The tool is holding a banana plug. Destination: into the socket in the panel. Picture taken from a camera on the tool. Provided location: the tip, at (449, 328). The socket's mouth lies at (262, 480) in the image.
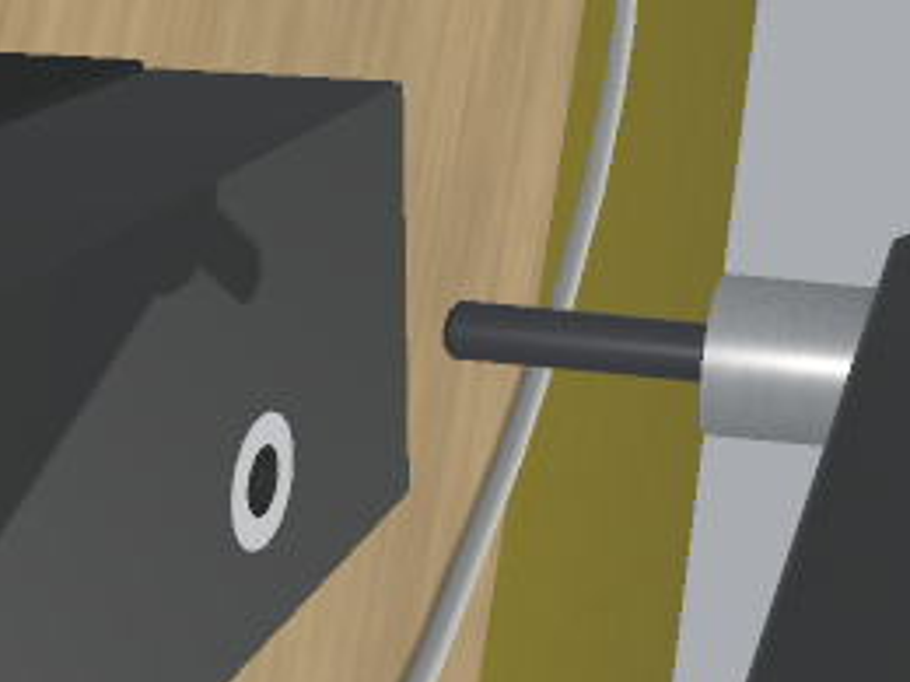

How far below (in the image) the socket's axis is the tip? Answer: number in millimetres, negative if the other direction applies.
-10.7
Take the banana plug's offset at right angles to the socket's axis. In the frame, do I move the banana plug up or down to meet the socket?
down
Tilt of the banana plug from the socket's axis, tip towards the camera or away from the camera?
towards
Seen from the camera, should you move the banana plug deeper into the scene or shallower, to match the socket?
Shallower
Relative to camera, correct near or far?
Near
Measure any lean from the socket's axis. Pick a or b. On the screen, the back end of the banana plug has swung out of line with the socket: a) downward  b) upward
a
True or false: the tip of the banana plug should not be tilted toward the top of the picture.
True
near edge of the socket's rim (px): (247, 481)
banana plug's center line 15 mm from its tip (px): (670, 349)
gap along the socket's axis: 10.8 mm
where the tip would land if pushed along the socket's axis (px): (292, 319)
